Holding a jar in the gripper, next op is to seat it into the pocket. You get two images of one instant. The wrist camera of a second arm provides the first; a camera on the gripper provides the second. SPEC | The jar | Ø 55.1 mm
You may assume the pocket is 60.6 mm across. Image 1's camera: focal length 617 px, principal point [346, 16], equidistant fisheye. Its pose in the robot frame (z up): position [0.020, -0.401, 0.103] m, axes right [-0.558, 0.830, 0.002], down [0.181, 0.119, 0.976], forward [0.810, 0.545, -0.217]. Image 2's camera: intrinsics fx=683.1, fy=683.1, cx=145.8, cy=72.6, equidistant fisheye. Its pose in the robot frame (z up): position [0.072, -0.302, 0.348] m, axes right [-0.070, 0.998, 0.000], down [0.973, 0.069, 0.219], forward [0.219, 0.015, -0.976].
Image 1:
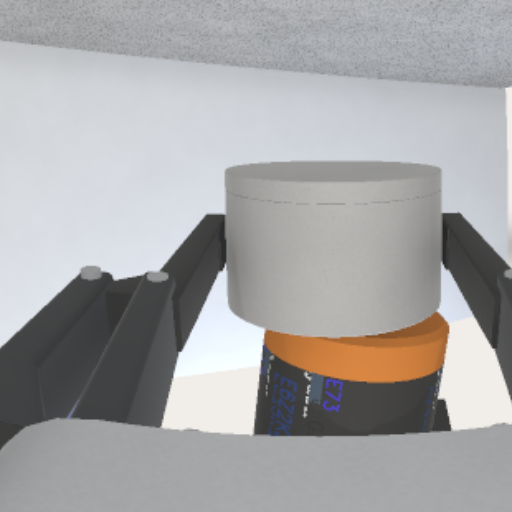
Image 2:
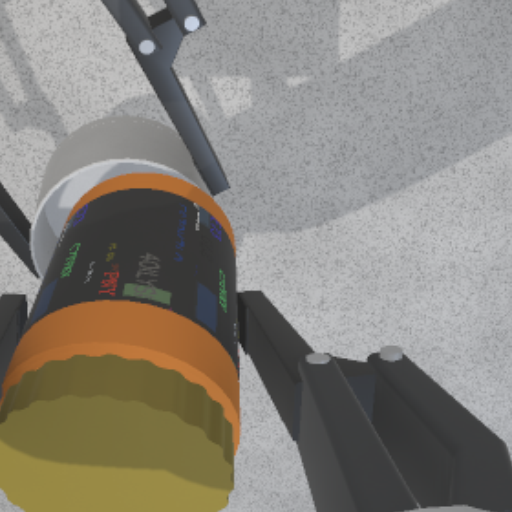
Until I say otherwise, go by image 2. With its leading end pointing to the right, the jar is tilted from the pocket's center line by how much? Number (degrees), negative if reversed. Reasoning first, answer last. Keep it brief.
Leading end at [149, 246]
50 mm back along its center line: [131, 347]
If it were straight, that would be at [156, 343]
The difference has a component of 25.4 px to the left
At about 3.89 px/mm, that's 25.4 / 3.89 = 6.5 mm
Its rear end leans asin(6.5 / 50) = 7° that way, so its leading end points to the right
Answer: 7
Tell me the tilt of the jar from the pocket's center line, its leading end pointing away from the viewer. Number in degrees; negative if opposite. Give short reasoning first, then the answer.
If it were straight, the jar would be seen about 31° from end-on
It's seen about 33° from end-on
Its rear end leans 33 - 31 = 2° away from the viewer, so its leading end points toward the viewer
Answer: -2
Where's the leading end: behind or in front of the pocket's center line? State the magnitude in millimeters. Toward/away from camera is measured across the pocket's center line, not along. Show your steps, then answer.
Image 2: leading end at [149, 246], pocket at [125, 247]
Image 1: leading end at [359, 310], pocket at [334, 301]
Let g be the gap along the axis, d the offset away from image 2's camera, and s the offset to the right in image 2
s ≈ 7.5 mm
In image 2 it looks -0.1 mm out along the axis: 0.51 g + 0.86 d - 0.03 s = -0.1
In image 1 it looks 2.9 mm out along the axis: 0.95 g - 0.27 d - 0.14 s = 2.9
Solving: g = 3.6 mm, d = -2.0 mm
Answer: in front, 2.0 mm
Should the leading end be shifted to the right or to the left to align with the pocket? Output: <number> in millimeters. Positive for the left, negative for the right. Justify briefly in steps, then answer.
Leading end at [149, 246], pocket at [125, 247]
Gap along the axis ≈ 3.6 mm
Pushed straight in, it lands at [148, 240]
Its miss has a component of 23.2 px to the right
Scale that way ≈ 3.08 px/mm
Offset = 23.2 / 3.08 = 7.5 mm
Answer: 7.5
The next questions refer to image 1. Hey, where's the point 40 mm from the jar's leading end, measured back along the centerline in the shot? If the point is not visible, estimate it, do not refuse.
[343, 423]
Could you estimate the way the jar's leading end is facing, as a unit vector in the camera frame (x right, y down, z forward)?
[0.13, -0.98, 0.18]
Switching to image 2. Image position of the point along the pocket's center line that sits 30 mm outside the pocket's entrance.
[126, 299]
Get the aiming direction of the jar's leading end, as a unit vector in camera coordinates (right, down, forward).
[0.09, -0.31, 0.95]
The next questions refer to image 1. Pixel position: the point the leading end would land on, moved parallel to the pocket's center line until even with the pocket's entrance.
[359, 299]
